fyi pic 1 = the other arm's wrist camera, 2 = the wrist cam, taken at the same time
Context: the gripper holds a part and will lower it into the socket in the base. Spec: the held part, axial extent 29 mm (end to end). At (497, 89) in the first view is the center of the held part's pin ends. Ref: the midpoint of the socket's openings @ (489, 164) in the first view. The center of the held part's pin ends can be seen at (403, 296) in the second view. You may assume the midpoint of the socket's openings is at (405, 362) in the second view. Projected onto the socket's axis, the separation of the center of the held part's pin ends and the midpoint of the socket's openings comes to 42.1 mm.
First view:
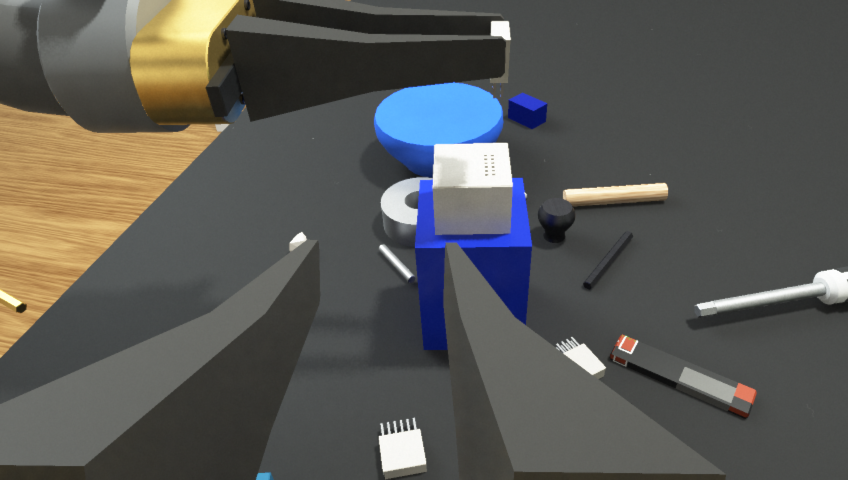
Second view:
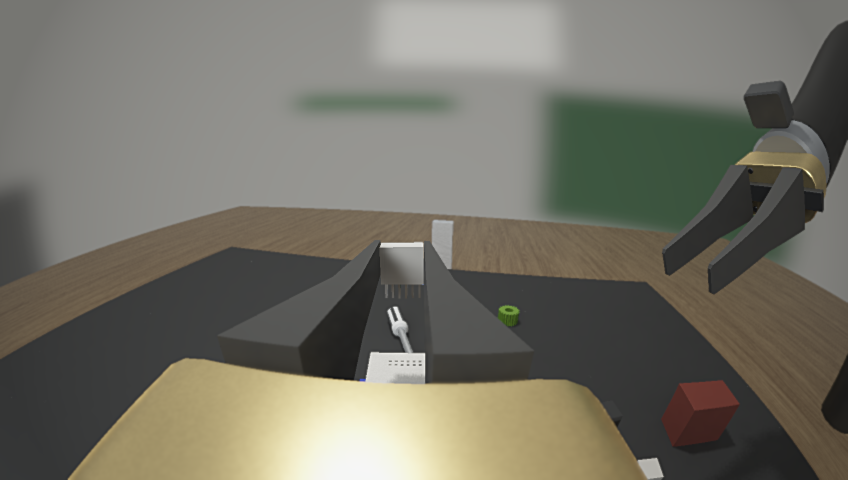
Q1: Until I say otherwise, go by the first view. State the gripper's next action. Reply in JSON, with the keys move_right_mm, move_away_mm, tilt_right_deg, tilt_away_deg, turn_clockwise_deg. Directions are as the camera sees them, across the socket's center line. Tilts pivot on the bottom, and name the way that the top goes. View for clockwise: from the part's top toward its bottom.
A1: {"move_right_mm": -3.1, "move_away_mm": -1.2, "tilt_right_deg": -1, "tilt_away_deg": -2, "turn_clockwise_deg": -2}

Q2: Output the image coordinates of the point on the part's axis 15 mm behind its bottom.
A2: (499, 59)

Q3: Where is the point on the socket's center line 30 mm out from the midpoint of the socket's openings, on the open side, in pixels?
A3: (490, 113)

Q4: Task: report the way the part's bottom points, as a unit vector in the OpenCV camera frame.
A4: [0.03, 0.77, 0.64]

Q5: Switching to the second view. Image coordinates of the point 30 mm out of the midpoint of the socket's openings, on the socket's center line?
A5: (405, 319)

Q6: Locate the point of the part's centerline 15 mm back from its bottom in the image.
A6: (402, 270)

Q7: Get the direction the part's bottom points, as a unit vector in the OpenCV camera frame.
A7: [0.00, 0.97, 0.24]

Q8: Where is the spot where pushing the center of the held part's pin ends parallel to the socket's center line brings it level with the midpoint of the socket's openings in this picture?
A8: (403, 359)

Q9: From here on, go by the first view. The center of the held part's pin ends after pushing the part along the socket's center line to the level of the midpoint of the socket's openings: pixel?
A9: (495, 163)

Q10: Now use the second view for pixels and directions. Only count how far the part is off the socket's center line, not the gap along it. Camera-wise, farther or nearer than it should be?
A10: Farther

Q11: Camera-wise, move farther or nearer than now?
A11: Nearer
